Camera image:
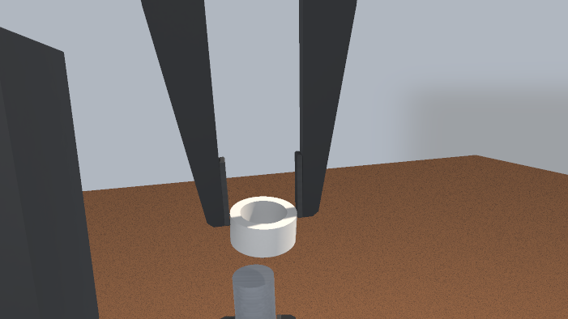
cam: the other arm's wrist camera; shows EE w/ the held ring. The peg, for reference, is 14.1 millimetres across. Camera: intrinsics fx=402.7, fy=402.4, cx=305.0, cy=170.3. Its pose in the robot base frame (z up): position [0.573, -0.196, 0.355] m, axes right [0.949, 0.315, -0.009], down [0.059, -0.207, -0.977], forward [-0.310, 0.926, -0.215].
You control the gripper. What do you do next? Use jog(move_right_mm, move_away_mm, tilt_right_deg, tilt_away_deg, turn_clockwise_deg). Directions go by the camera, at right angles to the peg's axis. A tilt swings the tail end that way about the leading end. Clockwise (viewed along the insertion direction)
jog(-4.0, 1.3, -3, 6, 0)
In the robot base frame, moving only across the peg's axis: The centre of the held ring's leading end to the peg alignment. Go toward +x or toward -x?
-x
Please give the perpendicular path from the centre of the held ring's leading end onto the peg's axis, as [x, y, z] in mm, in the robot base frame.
[-4.2, -0.6, 0.1]
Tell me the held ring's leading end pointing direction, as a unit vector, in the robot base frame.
[-0.12, 0.16, -0.98]
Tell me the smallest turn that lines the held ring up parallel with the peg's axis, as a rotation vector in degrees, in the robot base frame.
[-3, -5, 0]
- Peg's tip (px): (253, 275)
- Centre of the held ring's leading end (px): (263, 238)
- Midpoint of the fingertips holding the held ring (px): (263, 219)
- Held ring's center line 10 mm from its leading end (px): (263, 212)
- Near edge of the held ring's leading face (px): (264, 258)
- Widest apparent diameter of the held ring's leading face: 65 px
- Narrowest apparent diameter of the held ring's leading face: 36 px
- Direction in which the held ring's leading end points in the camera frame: [-0.06, 0.92, 0.40]
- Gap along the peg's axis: 14.3 mm
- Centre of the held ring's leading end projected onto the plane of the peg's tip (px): (265, 276)
